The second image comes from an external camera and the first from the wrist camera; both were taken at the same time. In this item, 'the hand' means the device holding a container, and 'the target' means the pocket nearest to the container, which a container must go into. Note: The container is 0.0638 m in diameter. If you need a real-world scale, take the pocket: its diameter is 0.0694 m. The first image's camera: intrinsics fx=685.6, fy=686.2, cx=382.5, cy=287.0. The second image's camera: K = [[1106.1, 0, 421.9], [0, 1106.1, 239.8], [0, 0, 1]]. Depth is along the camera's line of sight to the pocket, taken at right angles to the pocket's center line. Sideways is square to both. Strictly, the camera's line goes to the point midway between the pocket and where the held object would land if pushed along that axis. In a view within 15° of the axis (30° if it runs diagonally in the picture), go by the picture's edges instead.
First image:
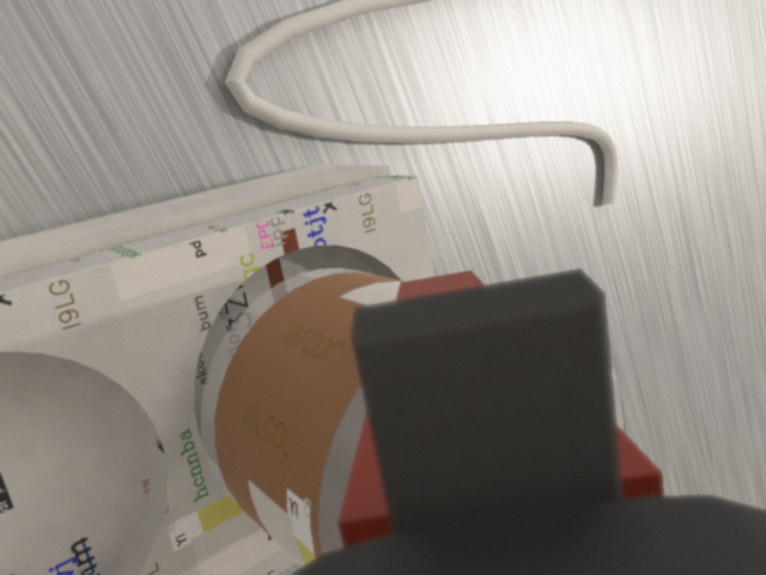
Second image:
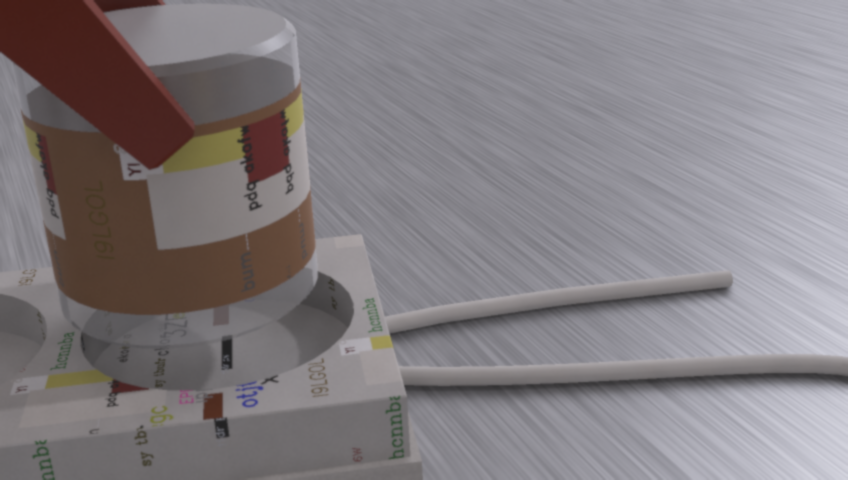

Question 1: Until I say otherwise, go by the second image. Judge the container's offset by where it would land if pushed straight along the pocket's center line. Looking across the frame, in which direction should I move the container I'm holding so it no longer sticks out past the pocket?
To the right.
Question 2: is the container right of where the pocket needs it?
no
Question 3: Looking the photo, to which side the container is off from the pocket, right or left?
Left
